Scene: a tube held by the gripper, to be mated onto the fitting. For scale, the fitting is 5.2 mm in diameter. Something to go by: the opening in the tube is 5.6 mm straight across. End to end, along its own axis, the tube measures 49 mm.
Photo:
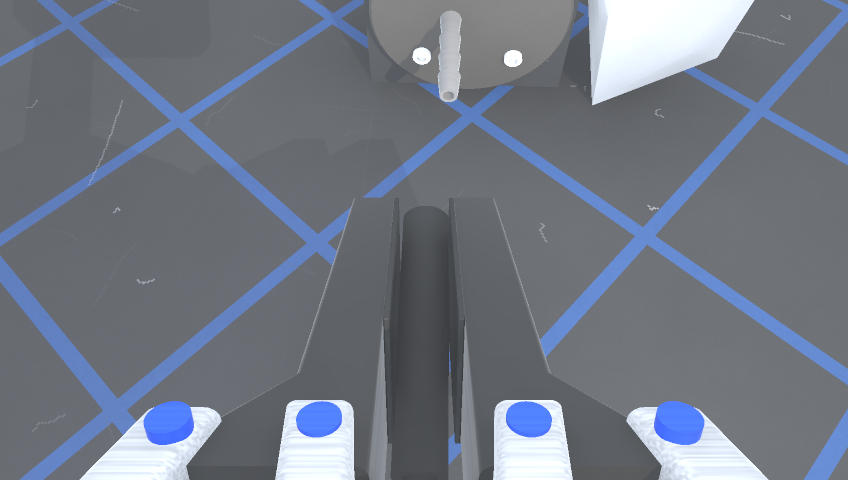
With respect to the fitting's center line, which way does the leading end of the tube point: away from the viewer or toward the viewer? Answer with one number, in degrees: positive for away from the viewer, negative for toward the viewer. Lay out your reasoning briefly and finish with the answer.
Leading end at x=426, y=218
30 mm back along its center line: x=422, y=360
If it were straight, that would be at x=419, y=363
The difference has a component of 2.8 px toward the viewer
At about 2.04 px/mm, that's 2.8 / 2.04 = 1.4 mm
Its tail end leans asin(1.4 / 30) = 3° that way, so its leading end points away from the viewer
Final answer: 3

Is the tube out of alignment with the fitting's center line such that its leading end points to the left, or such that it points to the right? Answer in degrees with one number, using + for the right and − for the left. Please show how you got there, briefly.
Leading end at x=426, y=218
30 mm back along its center line: x=422, y=360
If it were straight, that would be at x=419, y=363
The difference has a component of 2.9 px to the right
At about 5.79 px/mm, that's 2.9 / 5.79 = 0.5 mm
Its tail end leans asin(0.5 / 30) = 1° that way, so its leading end points to the left
Final answer: -1

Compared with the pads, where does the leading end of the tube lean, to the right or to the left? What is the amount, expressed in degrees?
right, 1°

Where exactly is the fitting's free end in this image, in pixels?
x=448, y=95

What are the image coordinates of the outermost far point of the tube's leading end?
x=426, y=231

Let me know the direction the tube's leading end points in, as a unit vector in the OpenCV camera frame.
[0.02, -0.83, 0.55]

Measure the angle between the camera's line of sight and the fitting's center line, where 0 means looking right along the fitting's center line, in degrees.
46°

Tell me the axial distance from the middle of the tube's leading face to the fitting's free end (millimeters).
32.6 mm

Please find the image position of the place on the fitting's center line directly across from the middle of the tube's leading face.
x=445, y=218

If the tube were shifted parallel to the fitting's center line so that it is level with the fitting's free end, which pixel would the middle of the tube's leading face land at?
x=431, y=96
